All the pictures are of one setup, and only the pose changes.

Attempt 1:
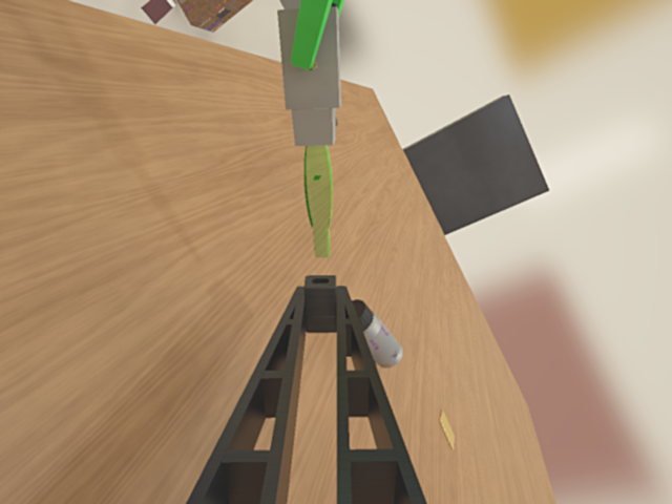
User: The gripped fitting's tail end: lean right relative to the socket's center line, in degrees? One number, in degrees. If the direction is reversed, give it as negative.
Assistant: -1

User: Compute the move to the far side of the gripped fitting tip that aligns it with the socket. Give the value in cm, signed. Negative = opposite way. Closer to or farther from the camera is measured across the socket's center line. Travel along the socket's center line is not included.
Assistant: -0.1

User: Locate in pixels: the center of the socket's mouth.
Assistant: x=320, y=280

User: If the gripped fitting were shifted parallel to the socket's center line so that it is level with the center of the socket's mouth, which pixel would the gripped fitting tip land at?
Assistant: x=323, y=279

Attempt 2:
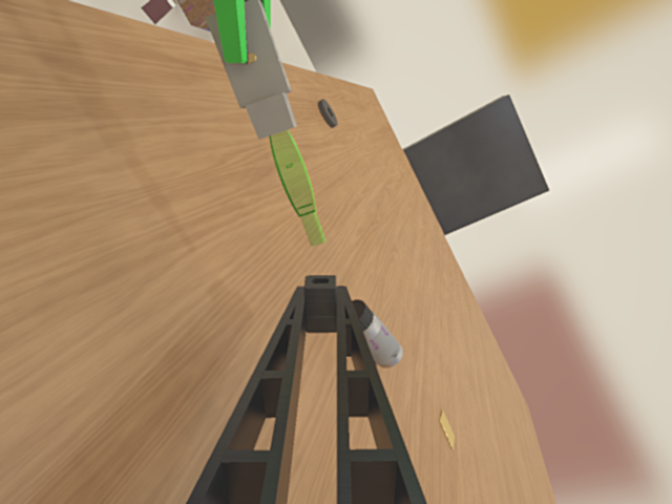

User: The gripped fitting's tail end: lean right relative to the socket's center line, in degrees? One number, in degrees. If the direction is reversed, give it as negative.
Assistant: -17

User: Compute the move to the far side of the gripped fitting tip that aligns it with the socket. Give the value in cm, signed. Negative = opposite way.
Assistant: -0.2

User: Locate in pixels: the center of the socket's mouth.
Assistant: x=320, y=280

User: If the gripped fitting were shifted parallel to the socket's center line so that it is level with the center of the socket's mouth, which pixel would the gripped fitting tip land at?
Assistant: x=319, y=278

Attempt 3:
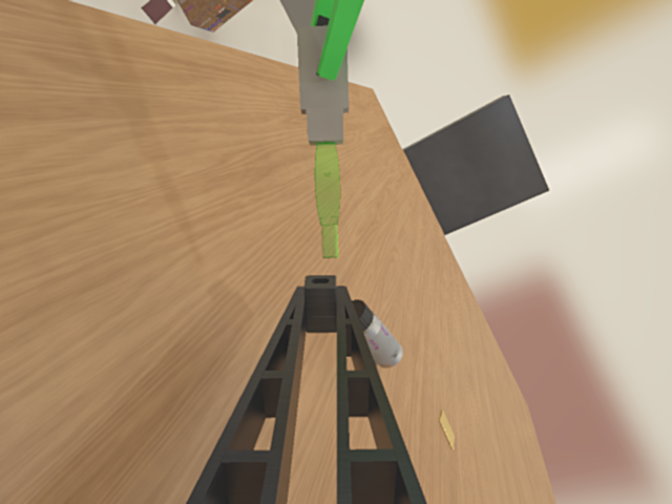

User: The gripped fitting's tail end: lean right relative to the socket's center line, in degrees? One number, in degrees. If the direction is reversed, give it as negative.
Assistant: -1

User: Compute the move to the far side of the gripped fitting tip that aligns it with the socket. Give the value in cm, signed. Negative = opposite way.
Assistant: 0.1

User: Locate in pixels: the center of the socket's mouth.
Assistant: x=320, y=280

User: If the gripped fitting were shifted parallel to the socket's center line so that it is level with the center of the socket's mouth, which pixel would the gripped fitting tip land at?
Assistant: x=331, y=281

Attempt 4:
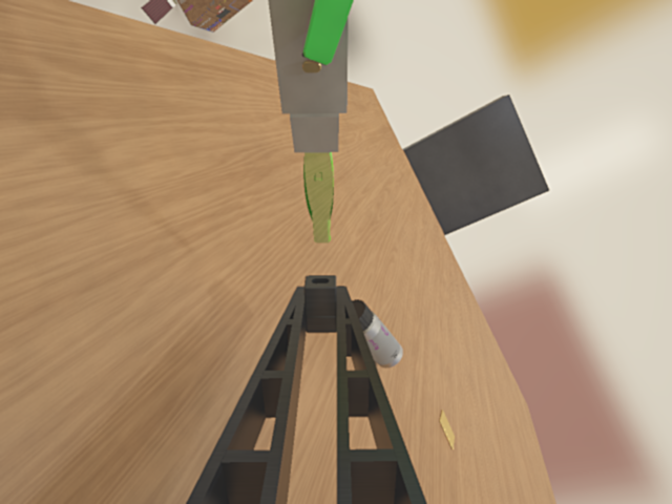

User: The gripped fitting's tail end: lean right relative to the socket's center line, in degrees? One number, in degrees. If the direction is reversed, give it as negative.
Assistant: -1

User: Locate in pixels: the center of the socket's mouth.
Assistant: x=320, y=280

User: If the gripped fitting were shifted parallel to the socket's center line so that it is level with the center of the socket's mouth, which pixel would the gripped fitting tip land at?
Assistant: x=323, y=280

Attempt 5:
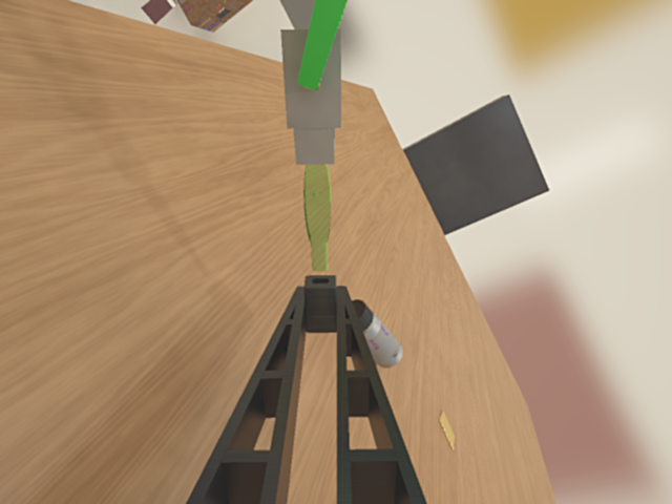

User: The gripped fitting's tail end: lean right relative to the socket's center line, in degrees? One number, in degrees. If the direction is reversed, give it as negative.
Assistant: 0

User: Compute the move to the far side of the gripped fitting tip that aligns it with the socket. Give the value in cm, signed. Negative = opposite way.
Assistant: 0.0

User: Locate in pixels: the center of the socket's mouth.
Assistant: x=320, y=280

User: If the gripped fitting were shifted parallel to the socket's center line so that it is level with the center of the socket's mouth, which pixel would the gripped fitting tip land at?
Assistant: x=320, y=280

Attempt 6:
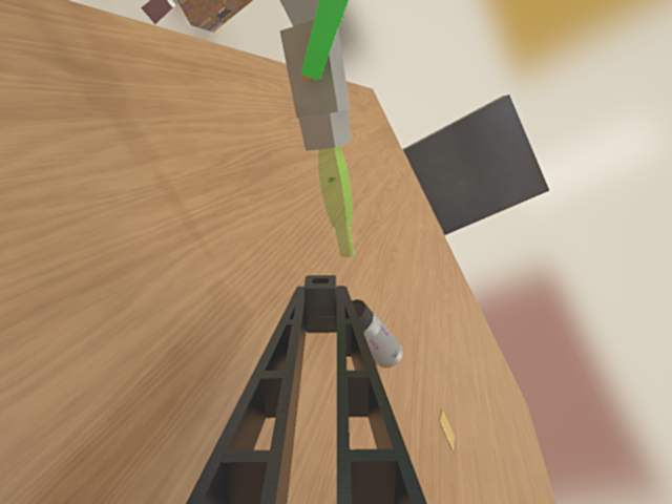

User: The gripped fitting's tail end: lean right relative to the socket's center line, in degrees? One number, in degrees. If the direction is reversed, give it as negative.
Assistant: -9

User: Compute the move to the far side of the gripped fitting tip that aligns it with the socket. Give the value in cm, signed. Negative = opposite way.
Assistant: -0.5

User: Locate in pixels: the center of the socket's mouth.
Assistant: x=320, y=280

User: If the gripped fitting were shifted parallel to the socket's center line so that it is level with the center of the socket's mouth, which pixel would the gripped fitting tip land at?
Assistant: x=347, y=274

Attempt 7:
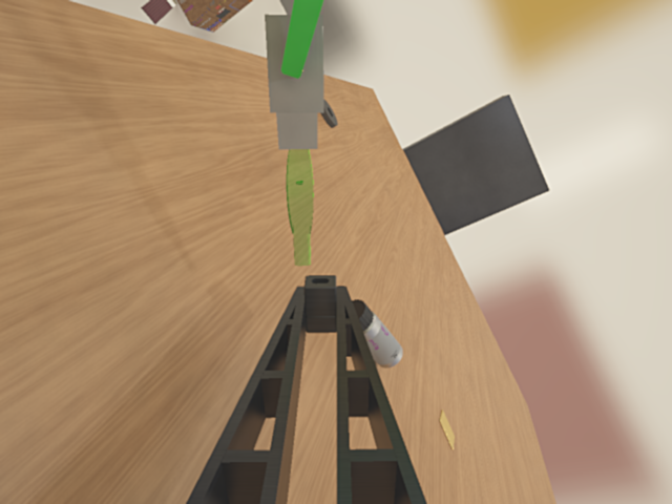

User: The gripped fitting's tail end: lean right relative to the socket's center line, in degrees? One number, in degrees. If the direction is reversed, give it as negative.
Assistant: 1

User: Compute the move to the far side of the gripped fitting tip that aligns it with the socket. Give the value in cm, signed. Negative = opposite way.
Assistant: 0.3

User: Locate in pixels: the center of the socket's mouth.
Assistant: x=320, y=280

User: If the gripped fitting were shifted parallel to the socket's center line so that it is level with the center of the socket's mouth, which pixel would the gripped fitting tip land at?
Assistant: x=303, y=285

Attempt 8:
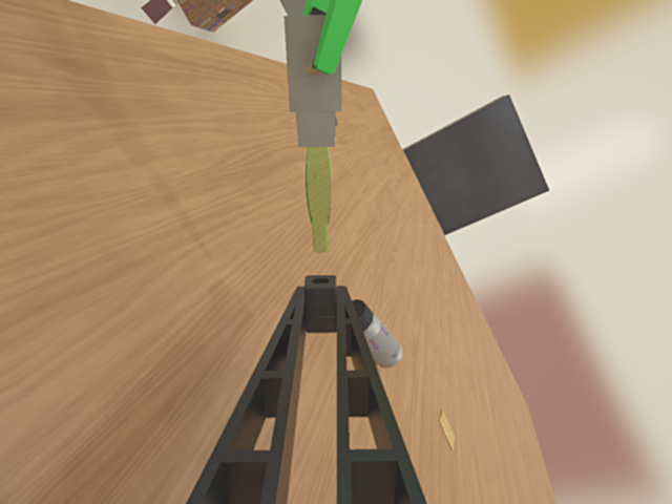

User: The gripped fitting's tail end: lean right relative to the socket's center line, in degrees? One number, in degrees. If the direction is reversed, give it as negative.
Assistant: 0

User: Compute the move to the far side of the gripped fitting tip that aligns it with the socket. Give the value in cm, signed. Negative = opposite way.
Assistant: -0.9

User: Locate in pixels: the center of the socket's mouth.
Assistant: x=320, y=280

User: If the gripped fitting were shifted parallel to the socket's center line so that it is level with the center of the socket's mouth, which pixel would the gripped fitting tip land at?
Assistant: x=321, y=270
